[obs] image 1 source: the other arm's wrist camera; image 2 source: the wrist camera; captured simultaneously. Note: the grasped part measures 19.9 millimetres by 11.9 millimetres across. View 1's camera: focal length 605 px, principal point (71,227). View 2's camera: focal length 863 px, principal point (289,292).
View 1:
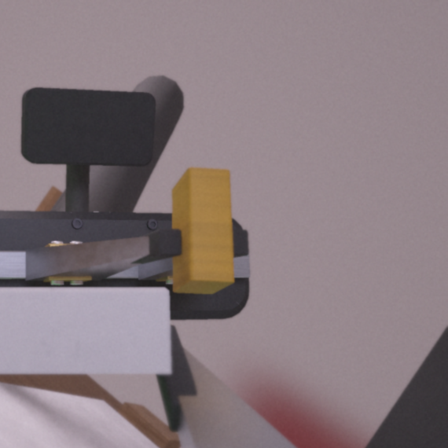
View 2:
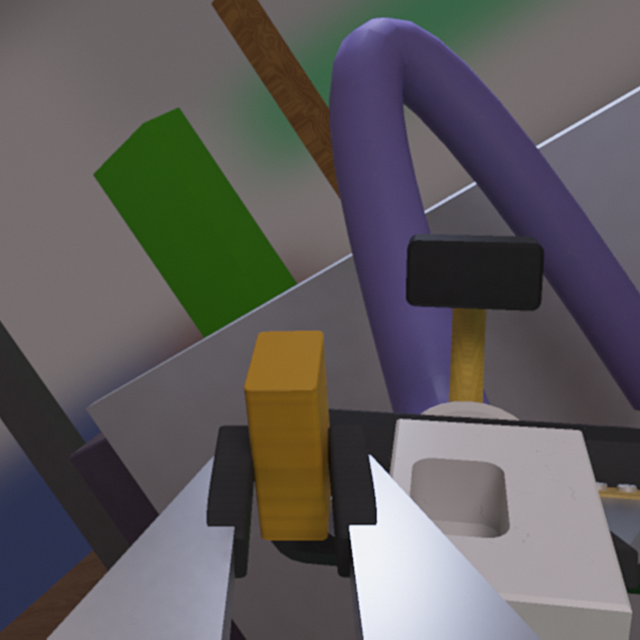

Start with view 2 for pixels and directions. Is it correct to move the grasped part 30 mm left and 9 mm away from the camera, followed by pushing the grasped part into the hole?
No. That move goes the wrong way. Tilt the grasped part's back end 2° right and 6° away from the camera, pivoting on its tip. Twist it 4° clockwise, as seen from its back end. Shift the grasped part 30 mm right and 9 mm away from the camera. Then push it straight in.
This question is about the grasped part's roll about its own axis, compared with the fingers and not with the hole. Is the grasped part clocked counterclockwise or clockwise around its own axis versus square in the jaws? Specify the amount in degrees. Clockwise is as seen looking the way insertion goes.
Clockwise, 5°
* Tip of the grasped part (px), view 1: (202,287)
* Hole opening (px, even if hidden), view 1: (97,294)
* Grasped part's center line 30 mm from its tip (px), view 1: (199,184)
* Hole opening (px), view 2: (458,494)
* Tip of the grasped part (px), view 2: (298,504)
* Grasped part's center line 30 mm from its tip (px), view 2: (286,364)
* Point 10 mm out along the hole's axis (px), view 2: (460,449)
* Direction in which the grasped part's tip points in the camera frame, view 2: [0.07, 0.90, 0.43]
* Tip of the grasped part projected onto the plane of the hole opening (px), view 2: (298,515)
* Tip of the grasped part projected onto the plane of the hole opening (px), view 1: (202,297)
